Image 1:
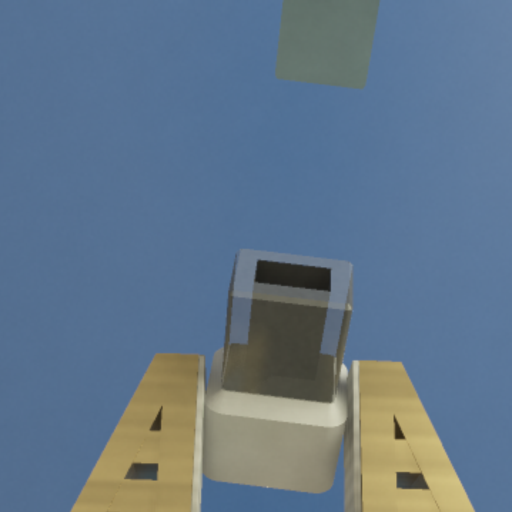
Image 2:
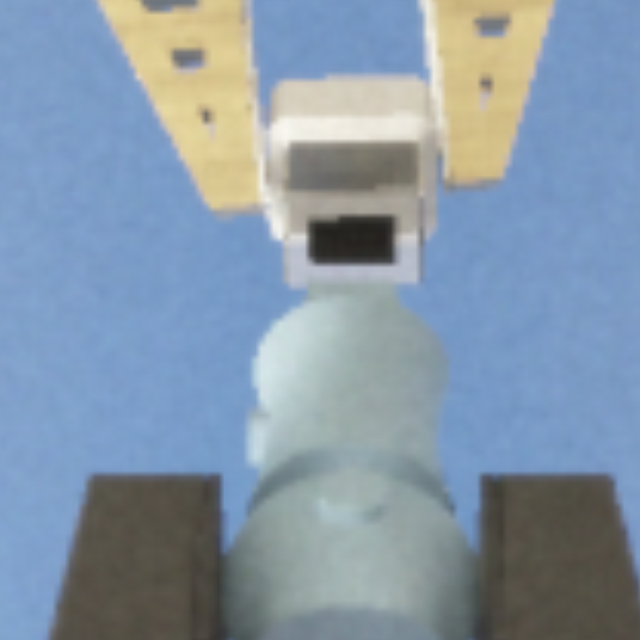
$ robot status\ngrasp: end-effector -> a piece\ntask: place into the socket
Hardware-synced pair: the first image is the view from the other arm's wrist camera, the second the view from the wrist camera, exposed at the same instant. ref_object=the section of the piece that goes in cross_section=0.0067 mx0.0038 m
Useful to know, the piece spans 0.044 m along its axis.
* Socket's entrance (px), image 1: (293, 275)
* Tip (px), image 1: (320, 78)
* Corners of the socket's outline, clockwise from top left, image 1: (257, 259), (331, 268), (330, 291), (253, 282)
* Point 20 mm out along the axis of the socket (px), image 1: (323, 51)
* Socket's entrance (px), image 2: (352, 240)
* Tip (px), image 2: (352, 300)
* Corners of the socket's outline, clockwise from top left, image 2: (308, 217), (396, 216), (396, 264), (309, 265)
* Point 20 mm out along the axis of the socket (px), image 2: (352, 346)
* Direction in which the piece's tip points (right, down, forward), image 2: [0.00, -0.59, 0.80]
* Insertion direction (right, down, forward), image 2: [0.00, -0.52, 0.86]
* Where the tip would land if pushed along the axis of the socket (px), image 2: (352, 202)
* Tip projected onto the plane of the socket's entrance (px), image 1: (290, 294)
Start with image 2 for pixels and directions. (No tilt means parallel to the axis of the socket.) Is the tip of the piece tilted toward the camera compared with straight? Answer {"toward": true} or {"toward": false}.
{"toward": true}
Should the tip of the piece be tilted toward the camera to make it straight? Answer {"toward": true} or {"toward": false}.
{"toward": false}
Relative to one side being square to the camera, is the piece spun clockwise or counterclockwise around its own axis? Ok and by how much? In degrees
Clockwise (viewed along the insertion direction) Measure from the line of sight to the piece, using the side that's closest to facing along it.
0°
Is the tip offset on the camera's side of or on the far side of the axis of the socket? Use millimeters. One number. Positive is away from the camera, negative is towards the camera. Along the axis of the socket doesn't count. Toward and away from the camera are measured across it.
-3.3
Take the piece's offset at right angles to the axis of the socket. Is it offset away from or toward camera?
Toward
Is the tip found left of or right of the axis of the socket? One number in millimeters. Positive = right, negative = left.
0.0
